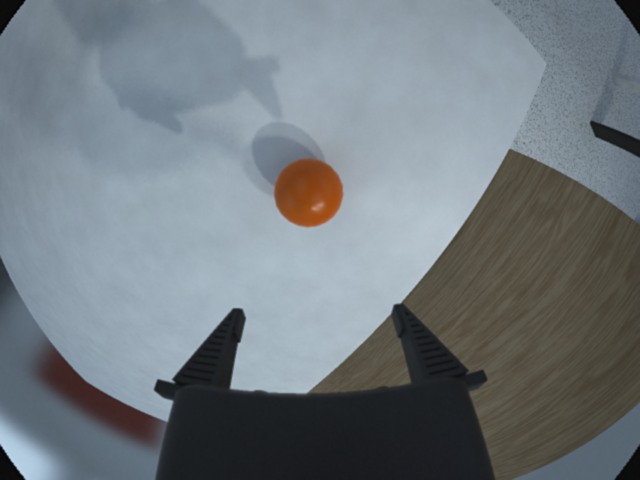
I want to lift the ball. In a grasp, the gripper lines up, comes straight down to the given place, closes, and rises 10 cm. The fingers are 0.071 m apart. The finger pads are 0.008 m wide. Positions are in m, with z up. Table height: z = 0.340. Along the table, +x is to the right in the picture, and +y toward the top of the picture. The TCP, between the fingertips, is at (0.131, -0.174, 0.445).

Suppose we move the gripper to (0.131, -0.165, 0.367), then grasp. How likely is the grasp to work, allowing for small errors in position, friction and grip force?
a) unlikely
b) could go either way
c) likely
a
